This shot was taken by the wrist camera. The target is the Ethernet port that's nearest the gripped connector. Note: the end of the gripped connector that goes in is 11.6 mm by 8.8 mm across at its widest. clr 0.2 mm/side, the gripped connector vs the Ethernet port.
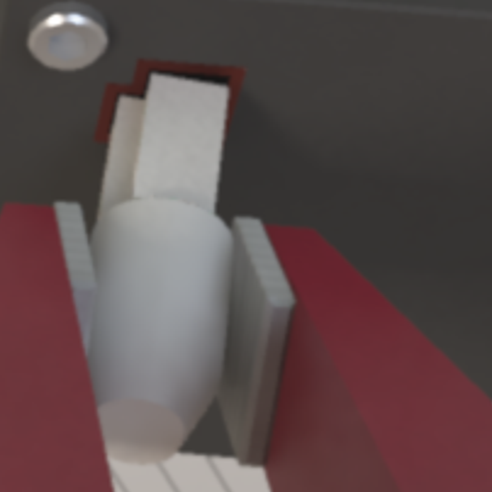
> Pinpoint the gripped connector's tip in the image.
[177, 124]
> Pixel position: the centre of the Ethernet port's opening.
[177, 118]
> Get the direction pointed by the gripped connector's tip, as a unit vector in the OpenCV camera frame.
[0.23, -0.75, 0.62]
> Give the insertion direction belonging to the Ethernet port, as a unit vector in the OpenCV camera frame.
[0.10, -0.79, 0.61]
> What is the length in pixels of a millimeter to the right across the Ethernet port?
11.5
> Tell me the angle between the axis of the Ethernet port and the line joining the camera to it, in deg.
48 degrees
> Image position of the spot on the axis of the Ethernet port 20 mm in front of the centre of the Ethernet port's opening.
[184, 297]
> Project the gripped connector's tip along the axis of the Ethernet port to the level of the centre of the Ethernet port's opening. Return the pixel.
[177, 117]
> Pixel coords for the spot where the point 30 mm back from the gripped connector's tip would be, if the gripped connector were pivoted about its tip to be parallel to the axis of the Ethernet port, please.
[190, 405]
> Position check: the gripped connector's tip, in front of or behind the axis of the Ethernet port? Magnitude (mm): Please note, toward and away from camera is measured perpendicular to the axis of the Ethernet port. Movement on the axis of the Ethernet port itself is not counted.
0 mm
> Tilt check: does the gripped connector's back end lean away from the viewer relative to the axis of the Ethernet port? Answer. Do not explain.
No
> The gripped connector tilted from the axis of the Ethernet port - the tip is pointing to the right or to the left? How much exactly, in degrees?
Right, 7 degrees
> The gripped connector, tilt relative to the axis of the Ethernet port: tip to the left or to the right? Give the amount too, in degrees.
Right, 7 degrees
